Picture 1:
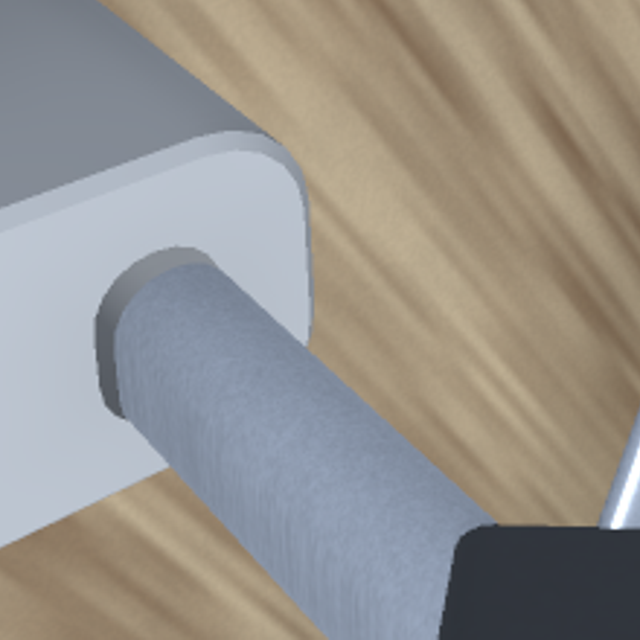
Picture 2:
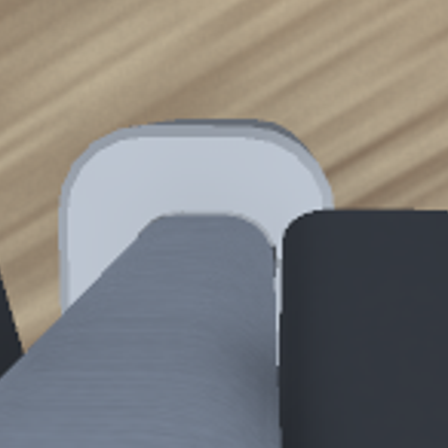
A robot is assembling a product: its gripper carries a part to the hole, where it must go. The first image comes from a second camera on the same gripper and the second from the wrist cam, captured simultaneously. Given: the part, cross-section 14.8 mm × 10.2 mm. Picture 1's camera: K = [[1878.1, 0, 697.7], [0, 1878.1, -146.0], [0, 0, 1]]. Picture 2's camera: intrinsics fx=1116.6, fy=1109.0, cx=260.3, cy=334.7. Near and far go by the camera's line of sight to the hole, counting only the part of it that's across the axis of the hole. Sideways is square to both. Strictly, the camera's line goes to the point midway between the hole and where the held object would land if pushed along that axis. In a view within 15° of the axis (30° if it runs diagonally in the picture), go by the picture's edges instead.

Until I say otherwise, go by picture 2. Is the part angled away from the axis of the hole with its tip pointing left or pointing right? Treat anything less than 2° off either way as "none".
none
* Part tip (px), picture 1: (176, 346)
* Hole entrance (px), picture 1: (162, 335)
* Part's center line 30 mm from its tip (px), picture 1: (391, 562)
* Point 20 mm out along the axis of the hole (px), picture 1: (295, 468)
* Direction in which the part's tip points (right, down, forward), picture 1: [-0.67, -0.31, 0.68]
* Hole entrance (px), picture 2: (204, 262)
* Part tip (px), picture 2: (202, 263)
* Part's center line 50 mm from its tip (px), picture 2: (155, 381)
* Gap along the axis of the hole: 2.0 mm
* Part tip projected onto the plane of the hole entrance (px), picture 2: (204, 260)
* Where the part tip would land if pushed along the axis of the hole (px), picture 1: (164, 334)
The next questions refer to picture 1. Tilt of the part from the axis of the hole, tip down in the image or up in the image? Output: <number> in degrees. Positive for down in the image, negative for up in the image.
0
